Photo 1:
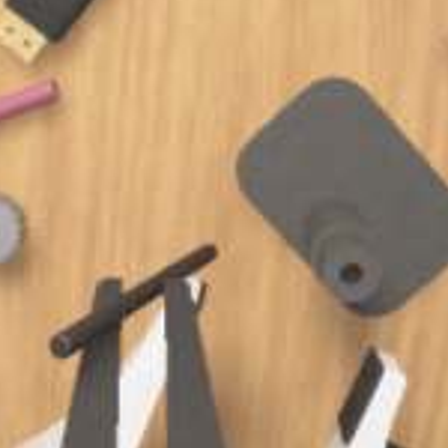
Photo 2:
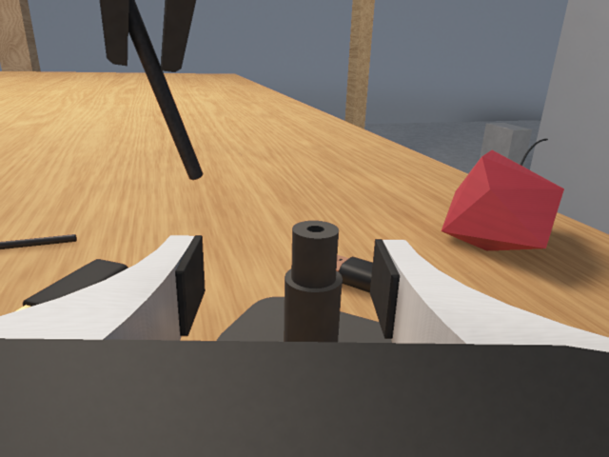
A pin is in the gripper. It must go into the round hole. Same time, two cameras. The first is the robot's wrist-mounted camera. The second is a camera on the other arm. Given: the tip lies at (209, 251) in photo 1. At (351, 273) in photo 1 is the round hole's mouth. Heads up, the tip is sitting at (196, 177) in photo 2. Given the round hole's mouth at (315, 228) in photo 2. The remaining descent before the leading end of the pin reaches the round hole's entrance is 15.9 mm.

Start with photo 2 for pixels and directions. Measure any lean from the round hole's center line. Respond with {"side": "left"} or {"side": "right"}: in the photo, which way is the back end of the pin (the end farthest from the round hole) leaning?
{"side": "left"}
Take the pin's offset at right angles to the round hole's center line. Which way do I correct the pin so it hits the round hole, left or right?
right
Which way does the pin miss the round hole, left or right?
left
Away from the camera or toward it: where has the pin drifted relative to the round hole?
Toward it
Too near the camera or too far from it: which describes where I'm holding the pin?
Too near the camera.
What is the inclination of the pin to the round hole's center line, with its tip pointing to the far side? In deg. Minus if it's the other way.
6
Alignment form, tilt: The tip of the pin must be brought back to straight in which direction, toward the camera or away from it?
The tip must be brought back 6° toward the camera.
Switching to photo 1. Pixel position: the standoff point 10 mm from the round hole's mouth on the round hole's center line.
(356, 285)
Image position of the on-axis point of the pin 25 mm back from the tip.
(162, 281)
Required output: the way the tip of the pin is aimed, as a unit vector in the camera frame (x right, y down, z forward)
[0.44, -0.27, 0.86]
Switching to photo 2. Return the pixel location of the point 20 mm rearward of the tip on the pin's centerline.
(167, 106)
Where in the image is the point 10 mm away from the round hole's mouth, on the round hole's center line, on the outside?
(316, 196)
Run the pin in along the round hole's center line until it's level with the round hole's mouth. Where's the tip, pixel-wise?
(200, 231)
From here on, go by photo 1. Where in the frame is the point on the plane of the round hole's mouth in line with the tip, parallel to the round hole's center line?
(213, 235)
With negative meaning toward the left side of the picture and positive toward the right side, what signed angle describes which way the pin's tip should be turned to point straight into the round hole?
-18°
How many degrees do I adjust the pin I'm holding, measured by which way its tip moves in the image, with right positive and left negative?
-18°
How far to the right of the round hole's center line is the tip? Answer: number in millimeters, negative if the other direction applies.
-32.5
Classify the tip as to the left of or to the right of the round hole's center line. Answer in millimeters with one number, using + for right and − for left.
-32.5
